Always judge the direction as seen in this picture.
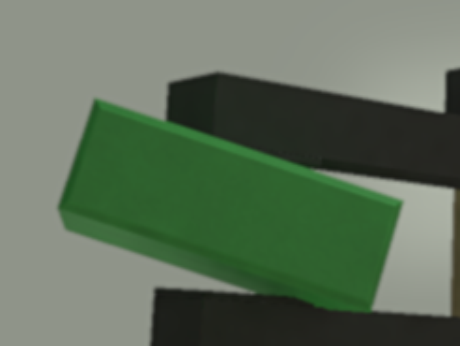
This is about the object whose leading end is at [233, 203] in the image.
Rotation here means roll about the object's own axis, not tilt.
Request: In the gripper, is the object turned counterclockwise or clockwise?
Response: Clockwise
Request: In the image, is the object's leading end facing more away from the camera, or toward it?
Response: Toward
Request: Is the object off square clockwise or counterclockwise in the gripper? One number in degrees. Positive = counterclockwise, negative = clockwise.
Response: -14
